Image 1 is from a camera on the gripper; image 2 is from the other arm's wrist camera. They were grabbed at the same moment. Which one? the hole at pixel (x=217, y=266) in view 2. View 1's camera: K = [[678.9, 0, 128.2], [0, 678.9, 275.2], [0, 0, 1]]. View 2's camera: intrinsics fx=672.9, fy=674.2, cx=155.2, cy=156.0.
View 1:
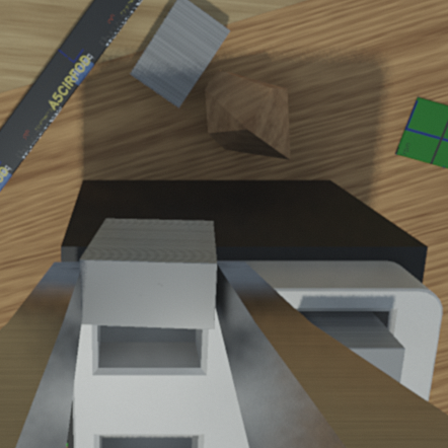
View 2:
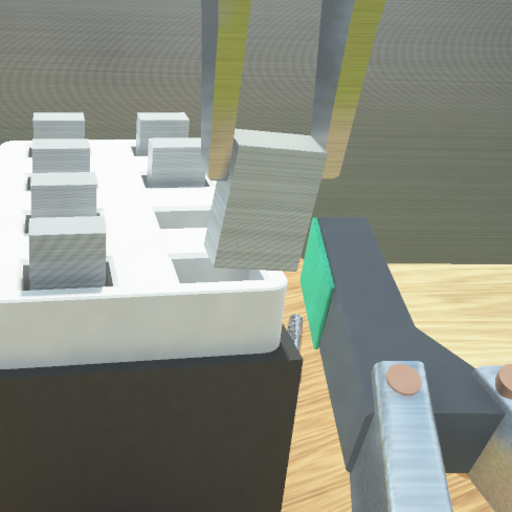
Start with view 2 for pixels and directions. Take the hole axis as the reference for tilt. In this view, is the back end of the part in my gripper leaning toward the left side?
No
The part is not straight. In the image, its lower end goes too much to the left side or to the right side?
left
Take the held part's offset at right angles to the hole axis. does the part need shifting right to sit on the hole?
no
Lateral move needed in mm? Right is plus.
-11 mm
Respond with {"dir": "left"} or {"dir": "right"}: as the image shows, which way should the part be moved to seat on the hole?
{"dir": "left"}
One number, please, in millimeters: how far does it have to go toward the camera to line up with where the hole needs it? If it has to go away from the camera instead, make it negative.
-38 mm
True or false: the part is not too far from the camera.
True
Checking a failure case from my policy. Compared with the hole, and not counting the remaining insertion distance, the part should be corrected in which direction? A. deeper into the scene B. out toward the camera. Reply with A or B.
A
